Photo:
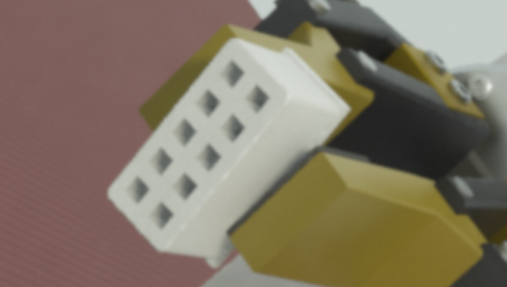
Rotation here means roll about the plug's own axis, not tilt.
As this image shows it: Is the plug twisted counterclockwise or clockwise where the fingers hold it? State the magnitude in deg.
8 degrees counterclockwise
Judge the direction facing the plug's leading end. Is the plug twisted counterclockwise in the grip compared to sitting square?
Yes
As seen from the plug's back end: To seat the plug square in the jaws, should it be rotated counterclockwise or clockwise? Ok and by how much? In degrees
8 degrees counterclockwise
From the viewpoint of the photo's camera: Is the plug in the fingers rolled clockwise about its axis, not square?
No
